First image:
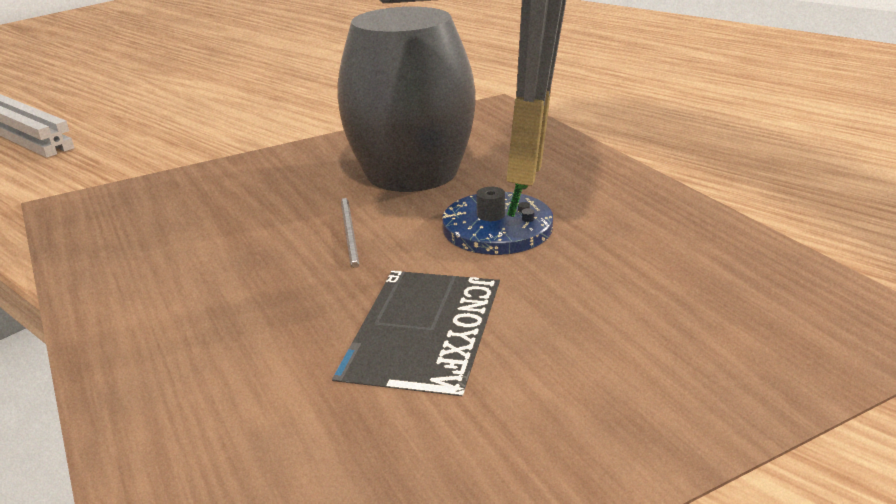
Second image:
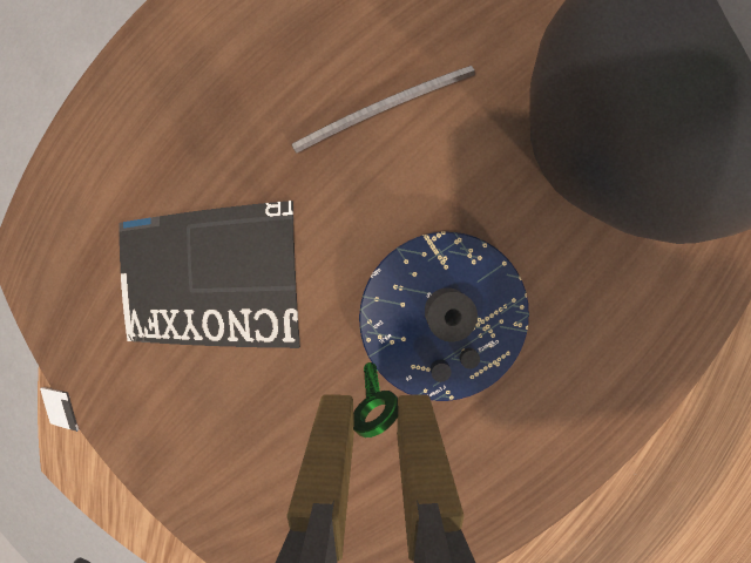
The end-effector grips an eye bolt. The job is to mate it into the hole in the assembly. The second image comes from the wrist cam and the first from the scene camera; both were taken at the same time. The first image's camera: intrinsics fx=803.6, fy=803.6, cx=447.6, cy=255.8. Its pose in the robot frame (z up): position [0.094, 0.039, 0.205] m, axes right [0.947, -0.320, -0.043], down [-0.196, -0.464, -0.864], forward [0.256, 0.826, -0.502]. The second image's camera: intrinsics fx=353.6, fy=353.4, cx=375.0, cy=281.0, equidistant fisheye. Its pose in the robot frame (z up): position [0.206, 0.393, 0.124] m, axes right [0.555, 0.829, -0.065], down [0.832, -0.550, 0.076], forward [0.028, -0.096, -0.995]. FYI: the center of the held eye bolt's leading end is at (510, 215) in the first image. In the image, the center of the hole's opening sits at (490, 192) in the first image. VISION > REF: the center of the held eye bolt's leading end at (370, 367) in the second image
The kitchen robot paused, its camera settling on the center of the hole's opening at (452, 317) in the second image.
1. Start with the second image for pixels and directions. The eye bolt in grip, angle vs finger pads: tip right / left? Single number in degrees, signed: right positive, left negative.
-4.0
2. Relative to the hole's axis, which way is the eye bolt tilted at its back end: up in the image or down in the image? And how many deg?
14.3 degrees down
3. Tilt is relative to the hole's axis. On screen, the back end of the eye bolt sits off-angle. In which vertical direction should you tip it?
Up
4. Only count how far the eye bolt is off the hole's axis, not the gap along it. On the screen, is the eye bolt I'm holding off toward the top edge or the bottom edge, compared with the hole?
bottom
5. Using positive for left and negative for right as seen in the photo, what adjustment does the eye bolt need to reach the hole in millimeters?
-24.5 mm
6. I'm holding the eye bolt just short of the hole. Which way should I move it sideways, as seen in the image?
Right.
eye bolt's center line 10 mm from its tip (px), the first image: (516, 197)
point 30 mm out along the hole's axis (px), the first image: (489, 139)
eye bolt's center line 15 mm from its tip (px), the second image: (373, 397)
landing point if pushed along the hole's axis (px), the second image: (370, 366)
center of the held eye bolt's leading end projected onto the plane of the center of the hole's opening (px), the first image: (510, 216)
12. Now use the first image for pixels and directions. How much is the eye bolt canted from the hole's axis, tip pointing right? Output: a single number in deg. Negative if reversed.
-15.6
